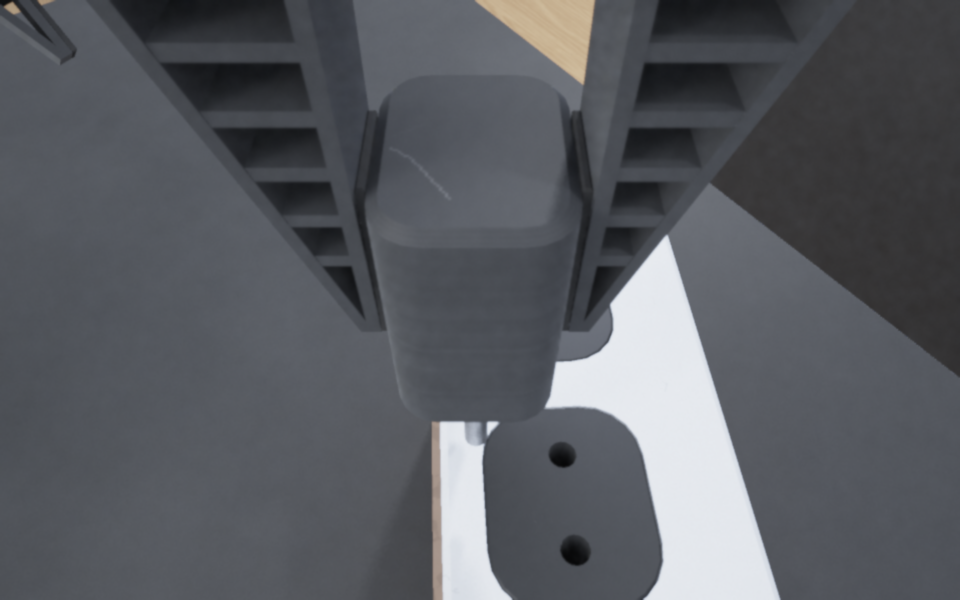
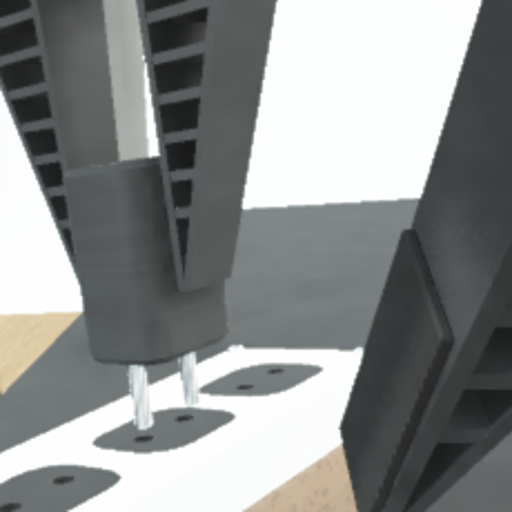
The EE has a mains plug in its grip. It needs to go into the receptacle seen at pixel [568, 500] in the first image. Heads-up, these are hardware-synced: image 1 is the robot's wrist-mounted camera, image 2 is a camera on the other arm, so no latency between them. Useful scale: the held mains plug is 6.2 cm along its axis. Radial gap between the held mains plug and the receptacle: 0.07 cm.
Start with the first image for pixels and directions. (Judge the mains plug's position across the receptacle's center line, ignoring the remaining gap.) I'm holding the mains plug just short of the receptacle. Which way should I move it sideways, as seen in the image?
Right.
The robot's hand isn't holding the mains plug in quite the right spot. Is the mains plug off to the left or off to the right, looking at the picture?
It's off to the left.
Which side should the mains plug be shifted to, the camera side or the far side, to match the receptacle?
The camera side, 14.8 mm.
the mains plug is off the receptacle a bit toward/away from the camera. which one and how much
away, 14.8 mm
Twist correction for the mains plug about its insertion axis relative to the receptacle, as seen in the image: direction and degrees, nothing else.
counterclockwise 3°
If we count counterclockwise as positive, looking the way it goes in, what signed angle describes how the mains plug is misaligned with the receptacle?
-3°
